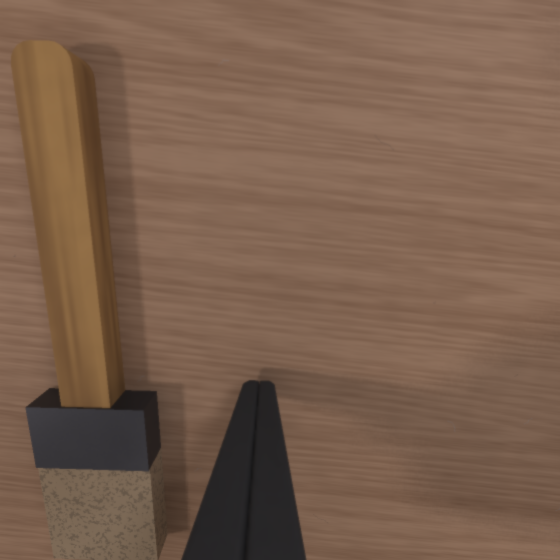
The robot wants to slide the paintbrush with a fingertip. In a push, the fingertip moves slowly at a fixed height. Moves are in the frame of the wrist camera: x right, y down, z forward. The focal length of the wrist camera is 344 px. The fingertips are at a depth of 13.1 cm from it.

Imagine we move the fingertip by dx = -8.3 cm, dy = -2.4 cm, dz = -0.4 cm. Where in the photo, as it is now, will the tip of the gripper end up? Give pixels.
(32, 324)

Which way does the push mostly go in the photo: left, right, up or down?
left

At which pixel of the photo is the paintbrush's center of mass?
(93, 387)

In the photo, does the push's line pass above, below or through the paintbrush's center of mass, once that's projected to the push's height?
Above it

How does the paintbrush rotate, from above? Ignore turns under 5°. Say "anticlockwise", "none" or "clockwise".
anticlockwise

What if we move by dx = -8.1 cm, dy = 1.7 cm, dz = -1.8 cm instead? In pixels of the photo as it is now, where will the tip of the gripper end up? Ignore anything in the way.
(7, 455)
